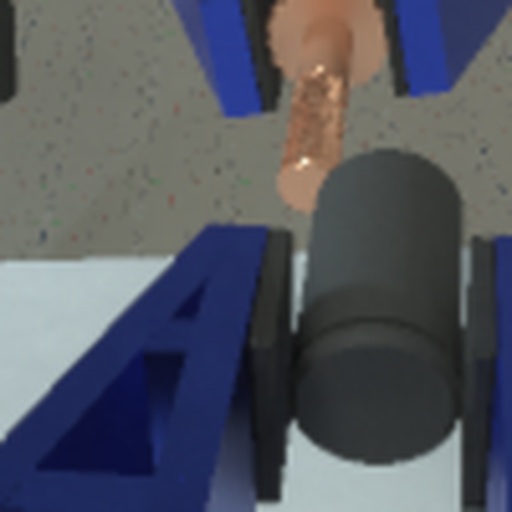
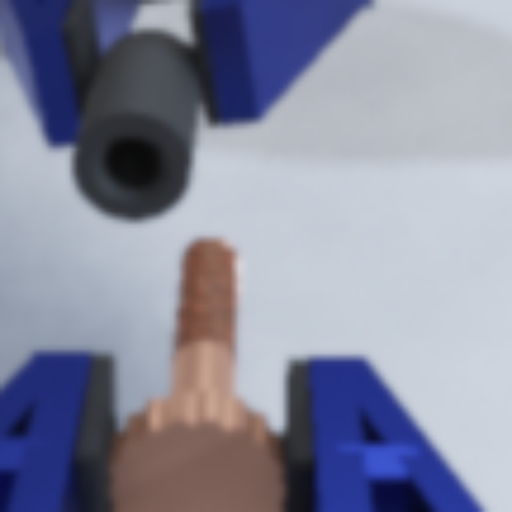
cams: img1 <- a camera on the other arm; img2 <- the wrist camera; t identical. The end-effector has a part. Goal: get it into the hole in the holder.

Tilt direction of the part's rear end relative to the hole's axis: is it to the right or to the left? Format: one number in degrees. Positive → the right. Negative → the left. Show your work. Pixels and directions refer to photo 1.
Tip at (308, 188)
30 mm back along its center line: (326, 50)
If it were straight, that would be at (330, 50)
The difference has a component of 4.1 px to the left
At about 8.74 px/mm, that's 4.1 / 8.74 = 0.5 mm
Its rear end leans asin(0.5 / 30) = 1° that way, so its tip points to the right
Answer: -1
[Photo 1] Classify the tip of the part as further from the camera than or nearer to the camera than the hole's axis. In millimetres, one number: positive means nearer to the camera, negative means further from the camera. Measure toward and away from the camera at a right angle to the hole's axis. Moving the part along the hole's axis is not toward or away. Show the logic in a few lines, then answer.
Photo 1: tip at (308, 188), hole at (388, 213)
Photo 2: tip at (210, 260), hole at (131, 168)
Let g be the gap along the axis, d the offset away from photo 1's camera, and s the offset to the right in photo 1
s ≈ -7.7 mm
In photo 1 it looks 1.8 mm out along the axis: 0.54 g - 0.84 d - 0.04 s = 1.8
In photo 2 it looks 7.4 mm out along the axis: 0.45 g + 0.8 d + 0.4 s = 7.4
Solving: g = 12.3 mm, d = 6.2 mm
Answer: -6.2
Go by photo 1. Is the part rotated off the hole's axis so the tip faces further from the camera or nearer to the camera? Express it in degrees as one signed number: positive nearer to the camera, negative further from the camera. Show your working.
Tip at (308, 188)
30 mm back along its center line: (326, 50)
If it were straight, that would be at (330, 50)
The difference has a component of 0.6 px further from the camera
At about 7.78 px/mm, that's 0.6 / 7.78 = 0.1 mm
Its rear end leans asin(0.1 / 30) = 0° that way
Answer: 0
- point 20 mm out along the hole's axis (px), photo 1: (397, 104)
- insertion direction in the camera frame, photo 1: [-0.02, 0.56, -0.82]
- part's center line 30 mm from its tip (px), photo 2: (200, 439)
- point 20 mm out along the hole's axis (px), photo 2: (111, 260)
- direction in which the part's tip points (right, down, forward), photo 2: [0.00, -0.56, 0.83]
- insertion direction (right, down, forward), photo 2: [0.01, -0.56, 0.83]
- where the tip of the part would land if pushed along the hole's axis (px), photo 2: (215, 203)
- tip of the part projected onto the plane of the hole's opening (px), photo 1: (296, 260)
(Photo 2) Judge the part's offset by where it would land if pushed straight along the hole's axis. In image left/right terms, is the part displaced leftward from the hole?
No
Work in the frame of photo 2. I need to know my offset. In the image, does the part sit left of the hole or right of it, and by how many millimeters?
Right of it, 9.5 mm
